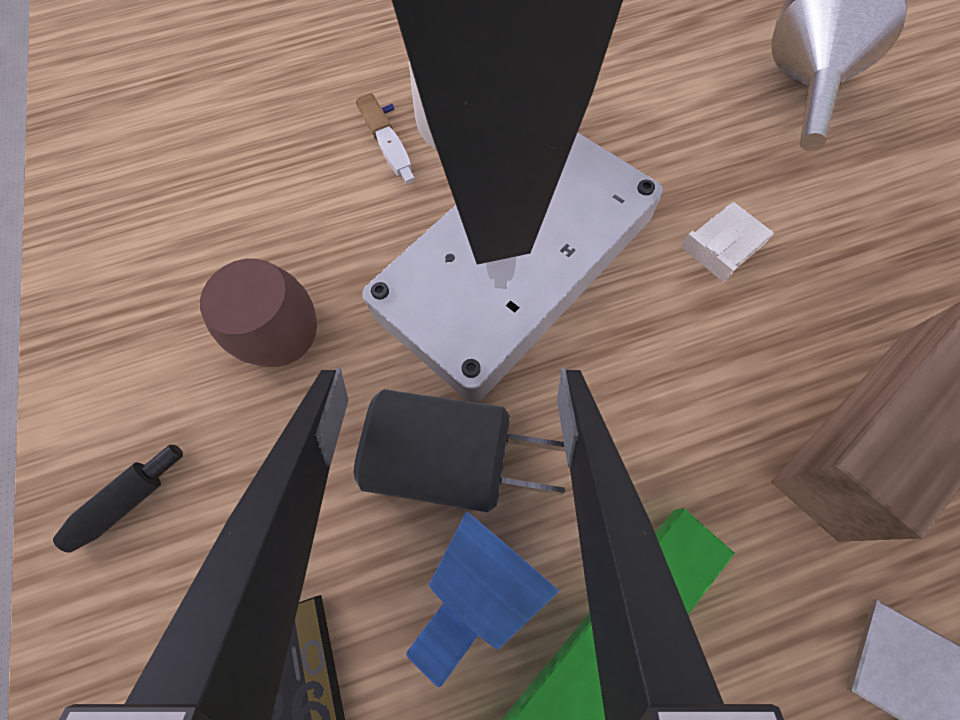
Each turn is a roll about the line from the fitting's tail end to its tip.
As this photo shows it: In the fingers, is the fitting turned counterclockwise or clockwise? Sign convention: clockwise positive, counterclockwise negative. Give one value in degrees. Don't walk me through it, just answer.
19

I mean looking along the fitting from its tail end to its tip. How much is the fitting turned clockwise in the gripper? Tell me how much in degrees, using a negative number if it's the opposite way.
19
